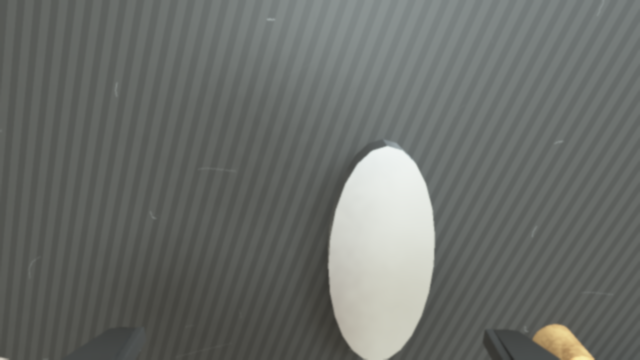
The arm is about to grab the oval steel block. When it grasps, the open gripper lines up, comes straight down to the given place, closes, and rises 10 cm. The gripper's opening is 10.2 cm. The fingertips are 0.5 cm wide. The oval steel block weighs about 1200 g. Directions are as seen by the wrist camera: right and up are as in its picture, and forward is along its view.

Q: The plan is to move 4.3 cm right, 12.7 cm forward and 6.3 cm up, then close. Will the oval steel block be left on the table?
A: Yes

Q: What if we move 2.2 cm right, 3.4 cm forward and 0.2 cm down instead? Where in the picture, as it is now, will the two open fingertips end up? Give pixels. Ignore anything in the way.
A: (242, 304) and (501, 305)

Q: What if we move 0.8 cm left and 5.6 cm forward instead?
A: (184, 283) and (412, 284)
